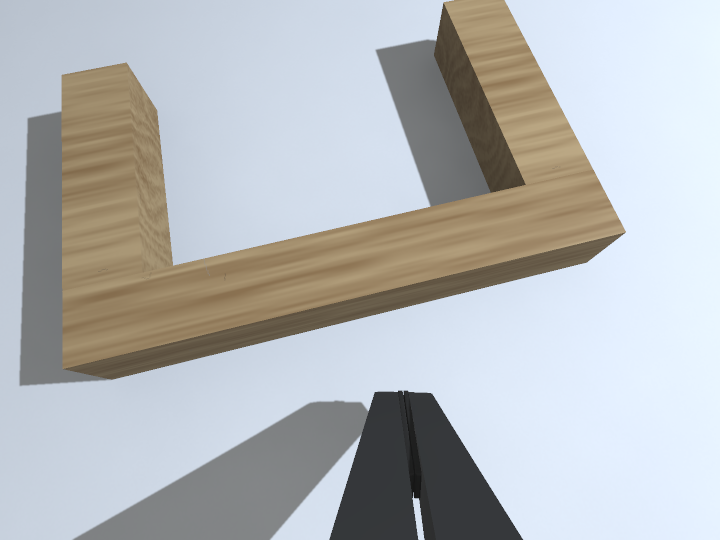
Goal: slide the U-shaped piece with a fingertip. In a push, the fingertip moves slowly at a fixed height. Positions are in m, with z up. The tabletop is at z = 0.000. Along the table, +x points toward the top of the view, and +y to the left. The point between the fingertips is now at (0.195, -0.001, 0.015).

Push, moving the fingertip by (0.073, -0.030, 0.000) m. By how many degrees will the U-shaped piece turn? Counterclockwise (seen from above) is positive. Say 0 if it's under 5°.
20

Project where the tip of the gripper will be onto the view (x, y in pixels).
(488, 163)

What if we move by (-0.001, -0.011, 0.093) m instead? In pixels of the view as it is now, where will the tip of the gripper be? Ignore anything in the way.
(713, 300)
